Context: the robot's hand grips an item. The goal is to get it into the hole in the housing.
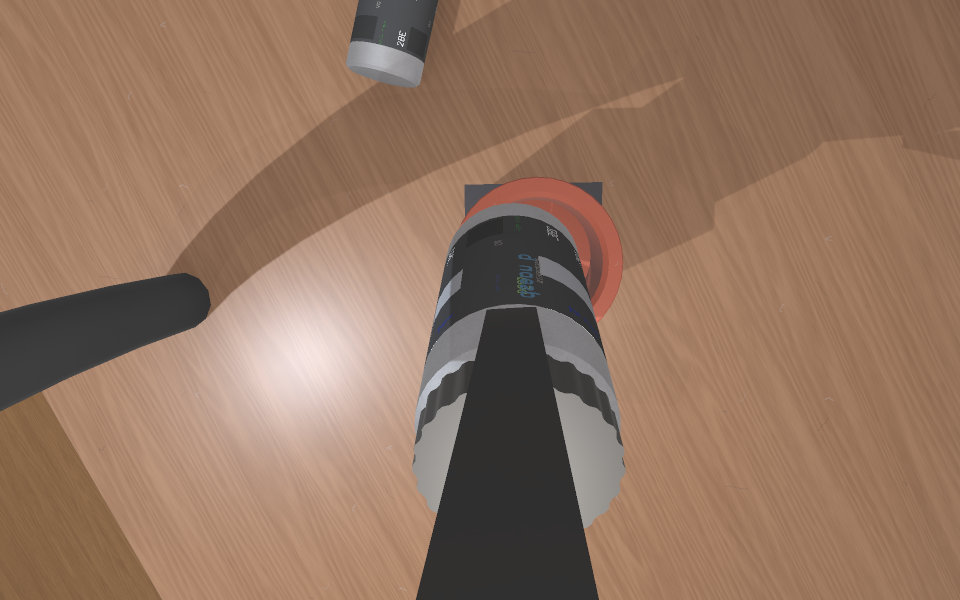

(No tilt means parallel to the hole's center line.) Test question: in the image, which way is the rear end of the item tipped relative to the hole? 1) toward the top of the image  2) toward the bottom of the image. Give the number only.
2
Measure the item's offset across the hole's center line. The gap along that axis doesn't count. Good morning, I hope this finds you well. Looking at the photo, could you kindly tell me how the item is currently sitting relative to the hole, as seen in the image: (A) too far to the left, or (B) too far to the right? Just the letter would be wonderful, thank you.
A
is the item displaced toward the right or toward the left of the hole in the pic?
toward the left
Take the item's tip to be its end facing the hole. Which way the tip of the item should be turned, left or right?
It should be turned to the right.
